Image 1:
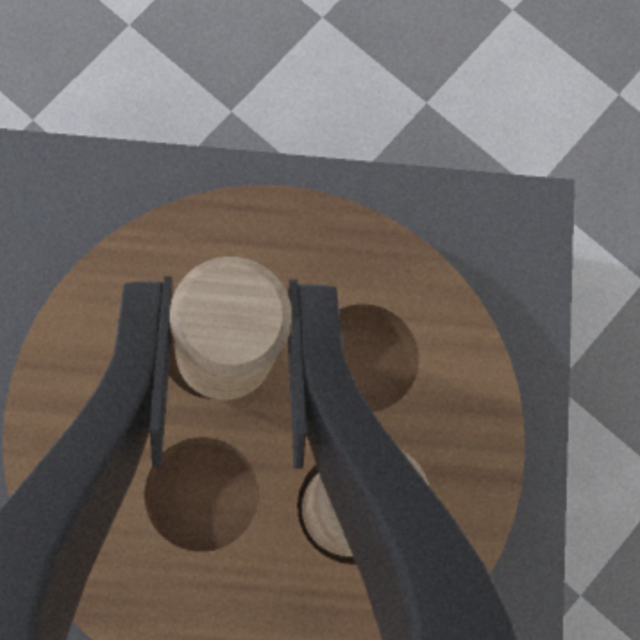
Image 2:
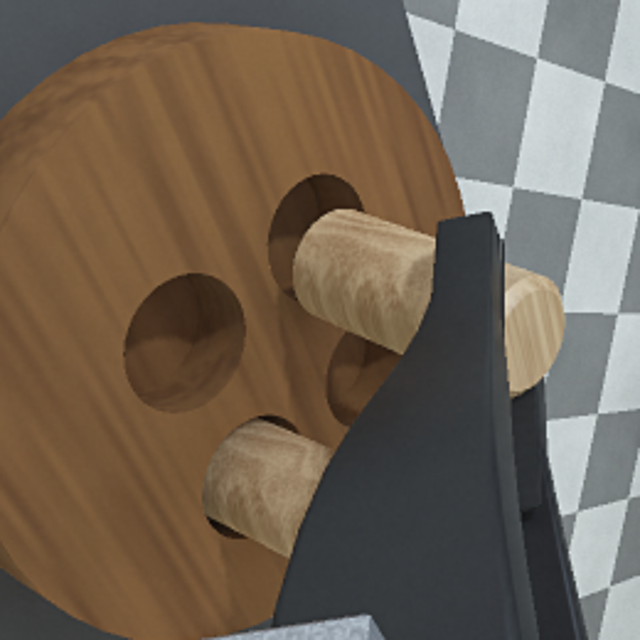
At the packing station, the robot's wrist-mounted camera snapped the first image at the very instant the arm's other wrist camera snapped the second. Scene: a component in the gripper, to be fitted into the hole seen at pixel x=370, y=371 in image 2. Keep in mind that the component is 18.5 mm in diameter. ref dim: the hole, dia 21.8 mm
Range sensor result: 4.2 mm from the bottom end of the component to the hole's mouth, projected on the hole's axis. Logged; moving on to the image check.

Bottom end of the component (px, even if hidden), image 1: [224, 352]
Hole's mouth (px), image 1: [363, 357]
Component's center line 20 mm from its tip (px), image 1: [227, 337]
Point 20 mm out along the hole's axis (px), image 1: [377, 336]
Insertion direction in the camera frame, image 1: [-0.03, 0.19, 0.98]
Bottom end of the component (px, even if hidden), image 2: [331, 261]
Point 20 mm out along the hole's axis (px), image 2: [452, 401]
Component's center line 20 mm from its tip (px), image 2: [417, 295]
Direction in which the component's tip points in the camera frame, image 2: [-0.77, -0.32, 0.56]
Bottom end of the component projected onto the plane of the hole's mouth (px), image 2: [313, 256]
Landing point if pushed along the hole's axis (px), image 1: [224, 356]
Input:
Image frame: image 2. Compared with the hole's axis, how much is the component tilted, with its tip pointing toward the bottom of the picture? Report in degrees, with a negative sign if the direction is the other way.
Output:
-4
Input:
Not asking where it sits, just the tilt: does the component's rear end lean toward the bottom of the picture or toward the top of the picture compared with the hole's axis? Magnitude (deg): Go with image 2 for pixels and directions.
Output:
4° down
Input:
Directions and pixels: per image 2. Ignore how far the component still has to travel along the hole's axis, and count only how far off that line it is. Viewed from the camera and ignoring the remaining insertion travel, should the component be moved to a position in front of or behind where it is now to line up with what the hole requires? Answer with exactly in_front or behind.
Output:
behind
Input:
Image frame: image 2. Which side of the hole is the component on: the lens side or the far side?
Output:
the lens side
